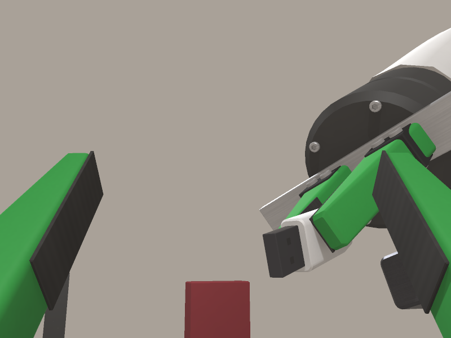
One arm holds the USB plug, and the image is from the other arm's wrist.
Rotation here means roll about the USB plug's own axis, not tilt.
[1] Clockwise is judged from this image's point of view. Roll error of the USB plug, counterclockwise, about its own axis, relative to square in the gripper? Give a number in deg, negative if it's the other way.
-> -20
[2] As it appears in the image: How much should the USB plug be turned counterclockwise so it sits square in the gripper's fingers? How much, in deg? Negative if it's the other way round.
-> 20
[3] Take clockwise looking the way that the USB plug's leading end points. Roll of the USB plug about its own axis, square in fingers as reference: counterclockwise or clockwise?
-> counterclockwise
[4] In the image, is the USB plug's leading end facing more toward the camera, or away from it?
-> toward
